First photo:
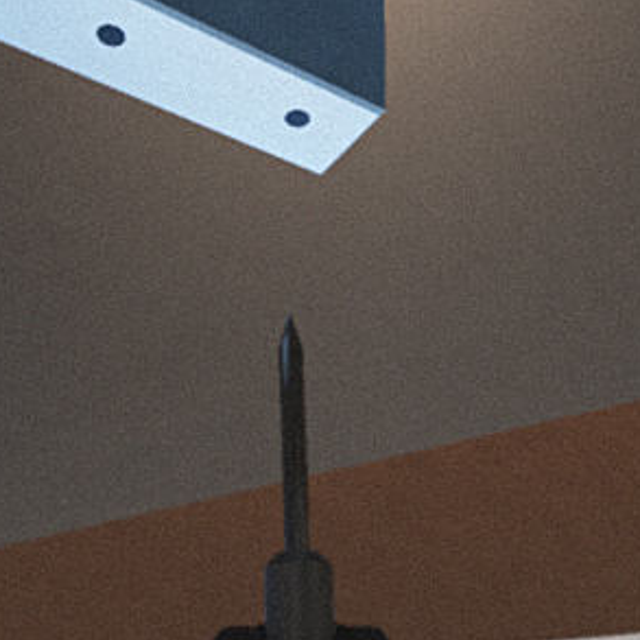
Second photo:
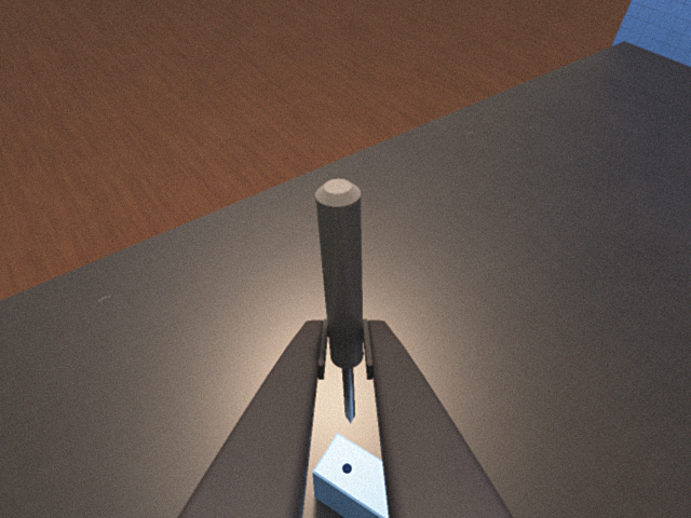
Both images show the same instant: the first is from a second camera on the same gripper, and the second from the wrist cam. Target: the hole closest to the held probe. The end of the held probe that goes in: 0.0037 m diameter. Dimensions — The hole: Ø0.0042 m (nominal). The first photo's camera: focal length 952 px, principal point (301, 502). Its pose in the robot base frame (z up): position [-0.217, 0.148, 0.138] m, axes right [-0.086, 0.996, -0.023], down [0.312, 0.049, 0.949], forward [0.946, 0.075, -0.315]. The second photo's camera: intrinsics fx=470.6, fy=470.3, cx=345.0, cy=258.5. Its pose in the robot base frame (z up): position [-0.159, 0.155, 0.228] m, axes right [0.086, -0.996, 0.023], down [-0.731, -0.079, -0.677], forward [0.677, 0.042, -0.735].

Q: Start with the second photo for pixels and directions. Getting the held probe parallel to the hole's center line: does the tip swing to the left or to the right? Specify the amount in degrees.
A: left, 4 degrees

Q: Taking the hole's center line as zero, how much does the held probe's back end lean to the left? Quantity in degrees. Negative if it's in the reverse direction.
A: 4

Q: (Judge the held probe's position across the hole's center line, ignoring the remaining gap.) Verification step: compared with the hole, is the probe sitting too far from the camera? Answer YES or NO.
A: YES

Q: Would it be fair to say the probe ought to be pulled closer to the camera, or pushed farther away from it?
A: pulled

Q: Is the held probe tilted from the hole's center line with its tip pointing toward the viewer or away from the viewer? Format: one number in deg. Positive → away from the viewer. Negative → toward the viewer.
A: -6
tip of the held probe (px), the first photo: (289, 315)
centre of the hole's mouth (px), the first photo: (297, 118)
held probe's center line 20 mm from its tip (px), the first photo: (294, 442)
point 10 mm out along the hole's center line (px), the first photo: (295, 171)
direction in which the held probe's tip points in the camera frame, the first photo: [-0.04, -0.98, 0.20]
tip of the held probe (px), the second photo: (350, 422)
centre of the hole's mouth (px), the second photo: (347, 468)
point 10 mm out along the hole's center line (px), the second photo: (347, 459)
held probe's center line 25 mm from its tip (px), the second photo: (348, 381)
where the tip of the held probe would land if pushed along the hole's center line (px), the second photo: (348, 456)
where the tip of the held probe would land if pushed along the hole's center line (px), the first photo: (294, 139)
